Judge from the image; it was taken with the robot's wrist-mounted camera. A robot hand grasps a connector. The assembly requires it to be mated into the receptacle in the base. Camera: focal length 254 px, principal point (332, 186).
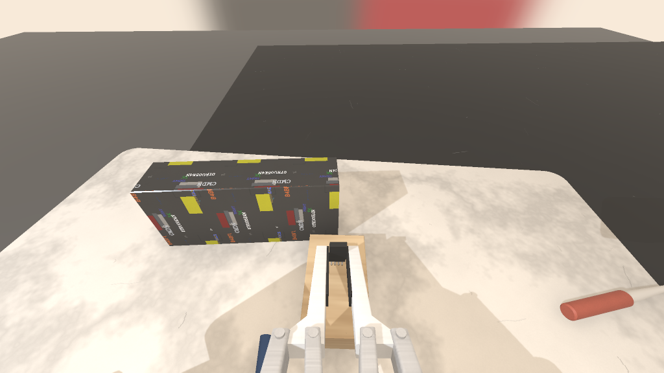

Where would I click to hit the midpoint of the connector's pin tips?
(336, 264)

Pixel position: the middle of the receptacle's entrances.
(336, 264)

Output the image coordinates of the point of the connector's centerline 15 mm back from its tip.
(337, 254)

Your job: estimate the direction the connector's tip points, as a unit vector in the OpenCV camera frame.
[-0.03, 0.68, 0.74]

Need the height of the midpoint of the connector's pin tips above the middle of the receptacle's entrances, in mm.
0.3 mm

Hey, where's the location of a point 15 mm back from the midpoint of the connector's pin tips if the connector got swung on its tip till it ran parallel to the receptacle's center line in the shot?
(336, 252)

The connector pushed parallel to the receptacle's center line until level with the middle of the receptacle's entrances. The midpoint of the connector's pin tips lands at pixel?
(336, 264)

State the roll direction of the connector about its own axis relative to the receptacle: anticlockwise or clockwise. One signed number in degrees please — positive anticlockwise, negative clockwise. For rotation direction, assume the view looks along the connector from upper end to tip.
2

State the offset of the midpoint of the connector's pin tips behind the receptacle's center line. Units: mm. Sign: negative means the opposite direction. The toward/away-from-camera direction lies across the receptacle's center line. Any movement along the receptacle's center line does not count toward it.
0.1

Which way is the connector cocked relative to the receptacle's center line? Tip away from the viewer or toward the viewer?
away

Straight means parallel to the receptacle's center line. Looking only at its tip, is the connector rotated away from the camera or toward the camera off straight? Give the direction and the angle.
Away from the camera, 5°
